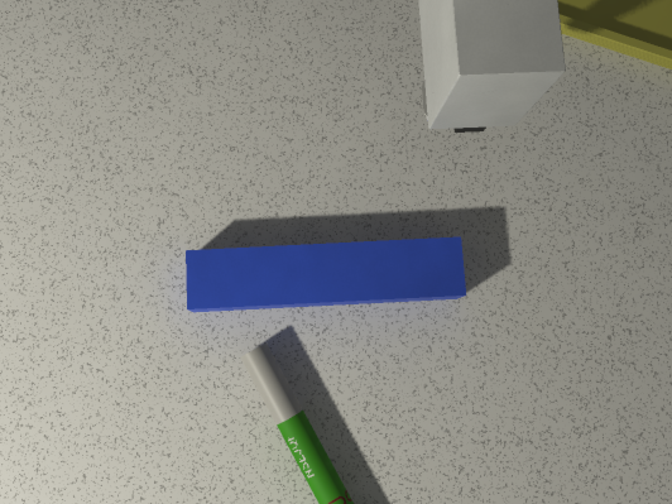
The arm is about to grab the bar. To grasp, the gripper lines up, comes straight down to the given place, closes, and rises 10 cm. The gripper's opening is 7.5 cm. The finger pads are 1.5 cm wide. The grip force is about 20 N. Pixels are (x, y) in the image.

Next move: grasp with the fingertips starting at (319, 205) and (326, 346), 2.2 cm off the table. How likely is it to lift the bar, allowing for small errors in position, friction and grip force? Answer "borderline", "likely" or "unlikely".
borderline
